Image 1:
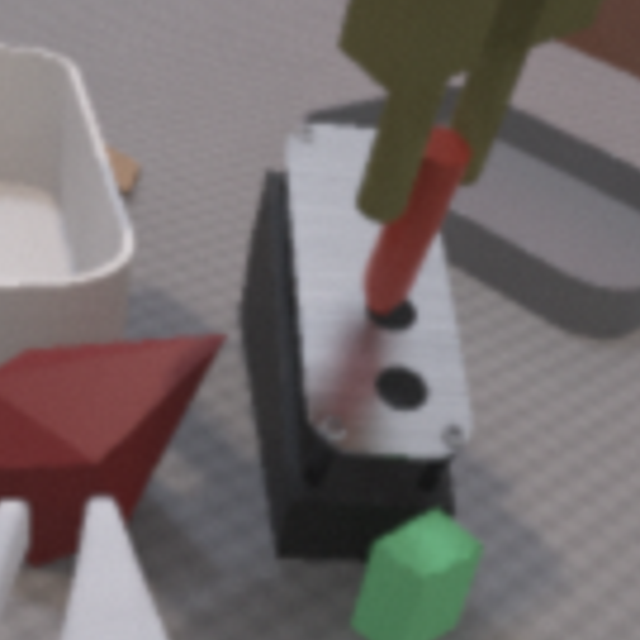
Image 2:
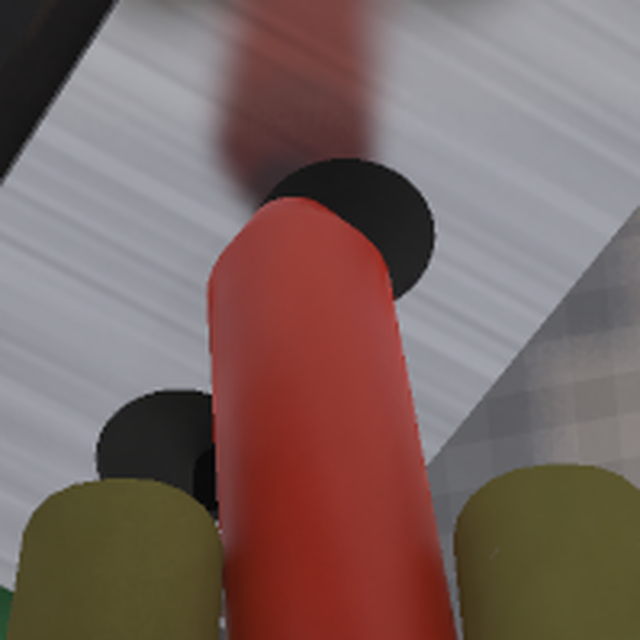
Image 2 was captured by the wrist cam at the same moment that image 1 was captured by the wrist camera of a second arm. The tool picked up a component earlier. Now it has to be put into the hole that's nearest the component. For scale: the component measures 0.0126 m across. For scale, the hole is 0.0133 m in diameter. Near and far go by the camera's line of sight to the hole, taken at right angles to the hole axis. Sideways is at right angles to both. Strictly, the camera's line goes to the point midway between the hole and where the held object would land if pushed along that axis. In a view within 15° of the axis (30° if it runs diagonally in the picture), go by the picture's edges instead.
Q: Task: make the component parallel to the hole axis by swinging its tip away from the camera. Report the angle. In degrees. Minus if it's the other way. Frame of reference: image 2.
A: 0
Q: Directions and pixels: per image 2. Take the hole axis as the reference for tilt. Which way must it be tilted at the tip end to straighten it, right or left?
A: right
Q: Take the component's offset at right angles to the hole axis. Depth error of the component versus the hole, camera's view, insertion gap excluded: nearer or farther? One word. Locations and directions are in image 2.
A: nearer
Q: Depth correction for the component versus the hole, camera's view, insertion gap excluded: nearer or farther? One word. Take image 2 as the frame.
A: farther
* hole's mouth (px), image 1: (391, 310)
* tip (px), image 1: (378, 302)
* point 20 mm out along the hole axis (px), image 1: (412, 257)
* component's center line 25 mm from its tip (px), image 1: (408, 231)
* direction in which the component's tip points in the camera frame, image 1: [-0.15, 0.56, 0.81]
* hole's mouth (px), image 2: (344, 238)
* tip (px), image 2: (292, 238)
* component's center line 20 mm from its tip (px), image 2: (311, 399)
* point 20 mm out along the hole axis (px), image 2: (353, 396)
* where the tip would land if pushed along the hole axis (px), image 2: (291, 215)
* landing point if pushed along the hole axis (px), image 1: (375, 310)
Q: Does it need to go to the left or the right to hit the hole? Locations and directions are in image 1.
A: right
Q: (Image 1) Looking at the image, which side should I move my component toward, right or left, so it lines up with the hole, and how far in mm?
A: Right, 4 mm
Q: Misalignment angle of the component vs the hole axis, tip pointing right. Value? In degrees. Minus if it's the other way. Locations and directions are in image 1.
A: -1
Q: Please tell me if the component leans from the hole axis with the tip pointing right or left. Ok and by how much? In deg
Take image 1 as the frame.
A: left, 1°
